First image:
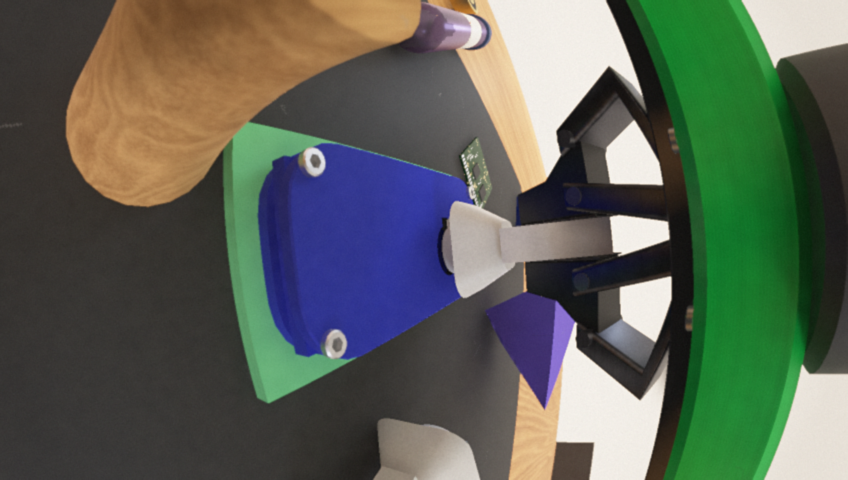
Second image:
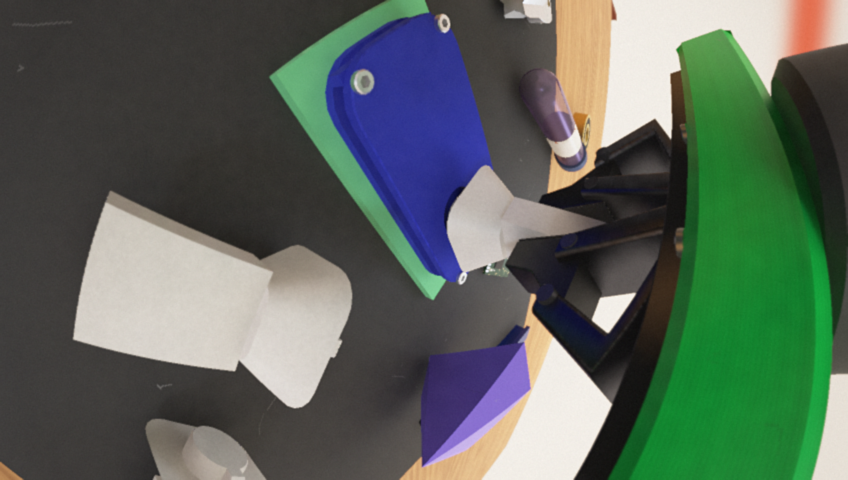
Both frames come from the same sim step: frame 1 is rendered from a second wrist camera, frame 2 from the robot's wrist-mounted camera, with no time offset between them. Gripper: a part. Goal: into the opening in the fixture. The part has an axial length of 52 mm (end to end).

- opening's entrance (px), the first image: (448,250)
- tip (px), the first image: (451,250)
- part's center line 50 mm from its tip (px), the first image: (602,235)
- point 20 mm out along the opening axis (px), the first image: (506,244)
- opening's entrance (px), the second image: (458,210)
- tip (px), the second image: (460,215)
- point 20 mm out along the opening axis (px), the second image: (510,225)
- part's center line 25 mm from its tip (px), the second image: (525,235)
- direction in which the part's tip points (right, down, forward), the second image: [-0.78, -0.29, 0.56]
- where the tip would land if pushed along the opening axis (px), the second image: (459,215)
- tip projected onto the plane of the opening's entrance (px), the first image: (451,250)

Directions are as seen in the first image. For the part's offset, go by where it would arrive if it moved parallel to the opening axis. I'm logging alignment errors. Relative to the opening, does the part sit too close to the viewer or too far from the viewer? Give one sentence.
It sits too far from the viewer.

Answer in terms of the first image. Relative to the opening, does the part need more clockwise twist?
No.

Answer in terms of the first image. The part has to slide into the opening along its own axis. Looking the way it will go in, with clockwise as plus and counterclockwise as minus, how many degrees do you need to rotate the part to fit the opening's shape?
-2°

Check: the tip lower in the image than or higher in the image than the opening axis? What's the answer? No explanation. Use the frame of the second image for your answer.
lower

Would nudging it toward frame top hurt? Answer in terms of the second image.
No

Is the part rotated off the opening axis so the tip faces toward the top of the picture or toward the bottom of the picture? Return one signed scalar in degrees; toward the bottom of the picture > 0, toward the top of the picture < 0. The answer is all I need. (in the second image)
0
